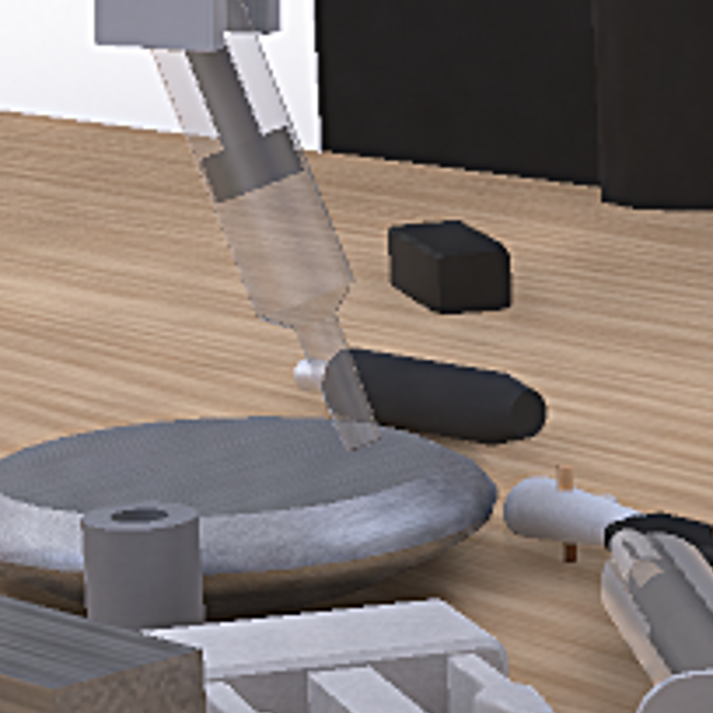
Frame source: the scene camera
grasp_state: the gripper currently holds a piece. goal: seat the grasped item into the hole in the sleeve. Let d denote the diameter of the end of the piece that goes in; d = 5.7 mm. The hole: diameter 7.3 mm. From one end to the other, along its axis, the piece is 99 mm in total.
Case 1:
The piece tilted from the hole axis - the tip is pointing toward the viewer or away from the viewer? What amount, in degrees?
9 deg toward
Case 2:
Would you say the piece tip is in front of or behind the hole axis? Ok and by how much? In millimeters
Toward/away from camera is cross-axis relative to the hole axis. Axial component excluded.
18.9 mm behind
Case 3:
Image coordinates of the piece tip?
(364, 445)
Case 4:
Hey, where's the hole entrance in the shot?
(139, 515)
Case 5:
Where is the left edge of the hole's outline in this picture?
(109, 517)
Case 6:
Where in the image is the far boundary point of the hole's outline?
(139, 509)
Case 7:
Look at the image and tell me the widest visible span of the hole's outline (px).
60
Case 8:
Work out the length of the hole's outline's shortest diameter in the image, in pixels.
14
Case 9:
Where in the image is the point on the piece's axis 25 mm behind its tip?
(290, 261)
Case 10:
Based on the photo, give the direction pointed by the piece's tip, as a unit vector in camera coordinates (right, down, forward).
[0.36, 0.93, -0.05]
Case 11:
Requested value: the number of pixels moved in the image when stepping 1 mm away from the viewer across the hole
1.9
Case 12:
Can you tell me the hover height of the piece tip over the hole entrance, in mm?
3.3
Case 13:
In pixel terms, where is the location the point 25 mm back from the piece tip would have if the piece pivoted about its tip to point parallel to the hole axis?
(353, 250)
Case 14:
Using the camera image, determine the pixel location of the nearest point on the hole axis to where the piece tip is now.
(137, 489)
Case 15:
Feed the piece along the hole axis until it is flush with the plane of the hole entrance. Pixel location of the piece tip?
(365, 470)
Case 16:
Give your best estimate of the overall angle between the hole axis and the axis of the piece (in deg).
20
